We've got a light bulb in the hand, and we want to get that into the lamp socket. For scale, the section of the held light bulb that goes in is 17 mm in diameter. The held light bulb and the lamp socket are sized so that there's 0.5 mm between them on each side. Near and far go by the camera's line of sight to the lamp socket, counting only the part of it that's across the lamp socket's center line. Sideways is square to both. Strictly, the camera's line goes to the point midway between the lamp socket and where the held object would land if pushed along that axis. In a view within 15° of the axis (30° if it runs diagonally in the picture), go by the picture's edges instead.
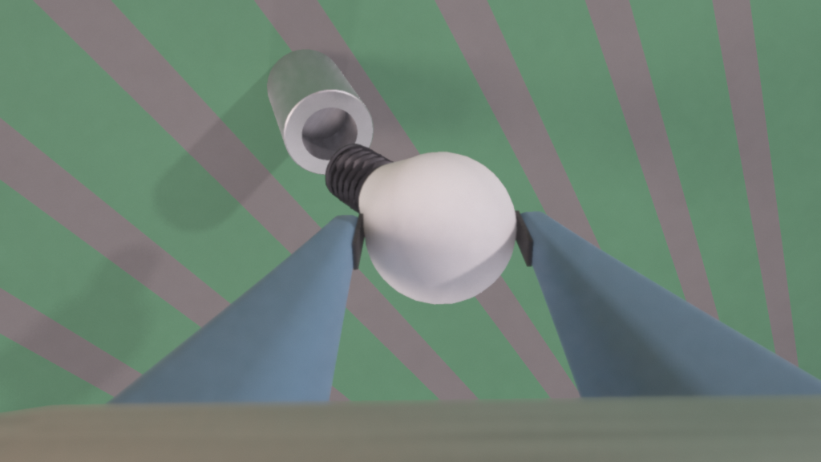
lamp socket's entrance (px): [330, 134]
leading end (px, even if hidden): [348, 170]
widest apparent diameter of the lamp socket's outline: 56 px
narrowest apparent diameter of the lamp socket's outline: 52 px
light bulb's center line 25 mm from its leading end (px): [404, 205]
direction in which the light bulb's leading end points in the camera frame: [-0.64, -0.43, 0.64]
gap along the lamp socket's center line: 25.6 mm
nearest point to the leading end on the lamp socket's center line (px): [348, 170]
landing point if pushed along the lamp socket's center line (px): [330, 134]

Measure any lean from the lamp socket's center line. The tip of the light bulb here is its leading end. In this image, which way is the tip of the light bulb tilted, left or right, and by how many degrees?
Left, 20 degrees

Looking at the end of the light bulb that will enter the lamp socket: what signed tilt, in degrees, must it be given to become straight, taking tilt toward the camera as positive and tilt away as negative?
-8°

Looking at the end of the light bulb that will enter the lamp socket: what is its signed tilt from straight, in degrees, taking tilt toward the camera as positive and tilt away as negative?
8°
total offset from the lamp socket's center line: 0.1 mm
